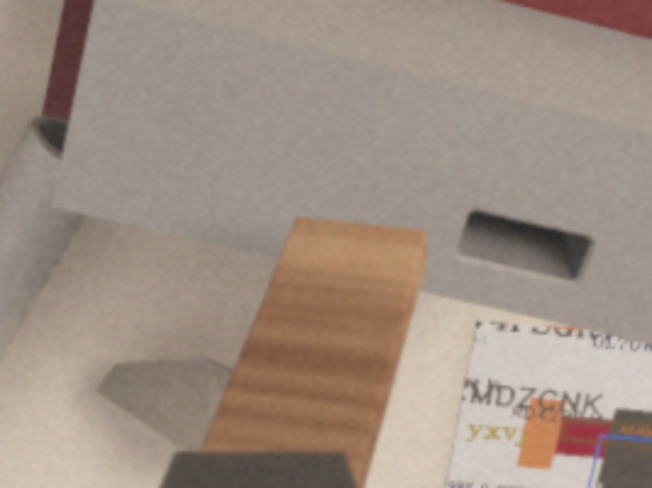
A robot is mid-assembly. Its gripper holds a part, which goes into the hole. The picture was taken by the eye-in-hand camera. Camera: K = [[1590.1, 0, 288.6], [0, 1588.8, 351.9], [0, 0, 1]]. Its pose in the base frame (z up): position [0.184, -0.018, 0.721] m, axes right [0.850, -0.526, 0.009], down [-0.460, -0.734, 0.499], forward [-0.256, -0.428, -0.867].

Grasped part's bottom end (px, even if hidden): [361, 240]
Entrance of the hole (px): [524, 248]
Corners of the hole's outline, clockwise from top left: [470, 211], [593, 240], [576, 283], [455, 255]
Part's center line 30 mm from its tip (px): [303, 408]
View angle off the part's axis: 34.2°

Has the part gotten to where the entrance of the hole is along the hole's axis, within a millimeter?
No
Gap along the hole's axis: 16 mm
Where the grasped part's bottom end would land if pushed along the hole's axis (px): [355, 182]

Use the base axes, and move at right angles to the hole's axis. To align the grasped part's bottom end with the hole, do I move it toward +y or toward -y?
-y

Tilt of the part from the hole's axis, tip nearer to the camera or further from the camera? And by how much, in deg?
Nearer, 3.8°

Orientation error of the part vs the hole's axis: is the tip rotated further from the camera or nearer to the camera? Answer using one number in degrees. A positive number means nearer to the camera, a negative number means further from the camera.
3.8

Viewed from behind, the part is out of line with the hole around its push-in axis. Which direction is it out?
Counterclockwise

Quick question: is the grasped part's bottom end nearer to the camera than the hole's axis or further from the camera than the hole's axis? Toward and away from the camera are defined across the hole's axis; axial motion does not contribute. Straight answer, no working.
Nearer

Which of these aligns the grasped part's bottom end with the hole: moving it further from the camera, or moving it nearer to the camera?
Further

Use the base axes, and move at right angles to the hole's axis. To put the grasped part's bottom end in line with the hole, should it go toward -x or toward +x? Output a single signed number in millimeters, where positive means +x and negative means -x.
13

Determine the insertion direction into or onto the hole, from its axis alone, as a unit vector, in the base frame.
[0.00, 0.00, -1.00]

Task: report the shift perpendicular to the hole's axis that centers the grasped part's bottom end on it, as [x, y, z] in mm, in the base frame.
[13.0, -18.2, 0.0]

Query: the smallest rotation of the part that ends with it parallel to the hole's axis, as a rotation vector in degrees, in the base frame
[1, 15, 0]

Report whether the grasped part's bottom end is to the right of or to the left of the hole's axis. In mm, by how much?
Left, 18 mm
